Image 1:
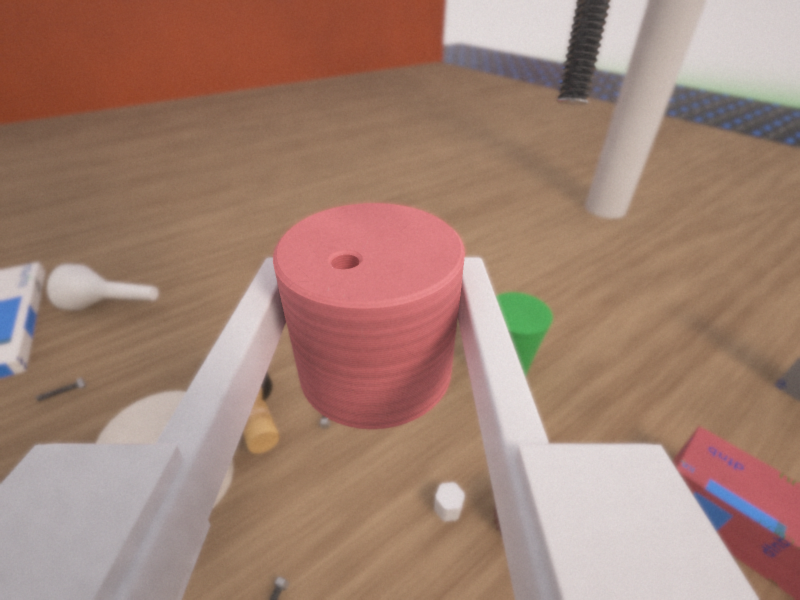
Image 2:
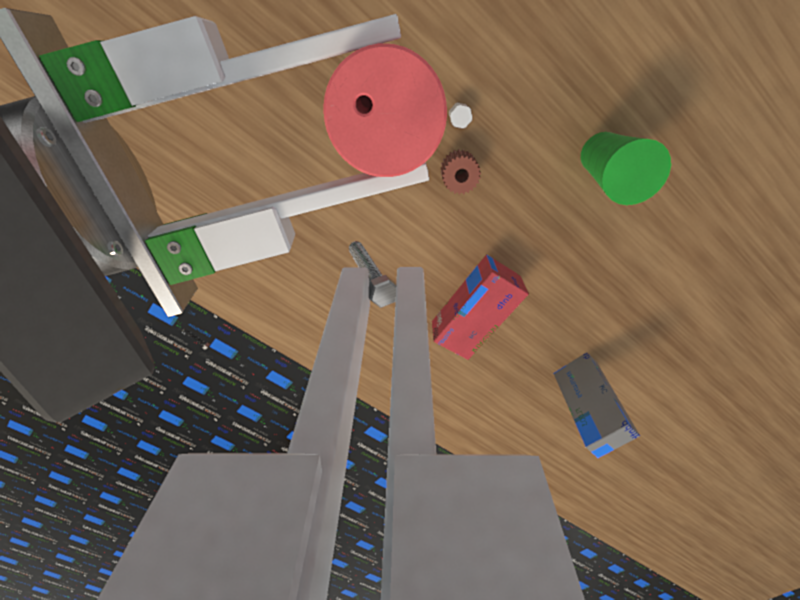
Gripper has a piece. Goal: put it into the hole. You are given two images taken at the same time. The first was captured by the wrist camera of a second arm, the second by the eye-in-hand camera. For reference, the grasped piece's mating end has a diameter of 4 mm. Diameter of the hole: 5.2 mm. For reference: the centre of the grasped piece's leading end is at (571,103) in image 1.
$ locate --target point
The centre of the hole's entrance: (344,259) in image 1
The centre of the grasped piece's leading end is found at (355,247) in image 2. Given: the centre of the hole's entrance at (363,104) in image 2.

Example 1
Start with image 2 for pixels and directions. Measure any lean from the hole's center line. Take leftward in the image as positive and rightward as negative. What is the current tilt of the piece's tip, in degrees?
20.5°
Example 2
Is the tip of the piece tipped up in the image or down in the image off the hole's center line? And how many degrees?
up, 1.4°
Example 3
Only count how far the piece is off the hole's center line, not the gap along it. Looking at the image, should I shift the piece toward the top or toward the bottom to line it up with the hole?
Shift it toward the top of the image.
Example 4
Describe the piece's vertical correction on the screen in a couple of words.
Move it up
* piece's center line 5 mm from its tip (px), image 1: (581,58)
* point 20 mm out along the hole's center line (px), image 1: (334,148)
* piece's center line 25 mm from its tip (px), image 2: (383,292)
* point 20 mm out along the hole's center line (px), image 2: (356,114)
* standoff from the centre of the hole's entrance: 0.0286 m
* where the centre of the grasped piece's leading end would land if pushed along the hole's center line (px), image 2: (364,212)
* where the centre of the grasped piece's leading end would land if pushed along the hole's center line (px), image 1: (528,287)
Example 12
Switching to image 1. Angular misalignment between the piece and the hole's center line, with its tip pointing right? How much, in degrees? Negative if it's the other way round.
-4.1
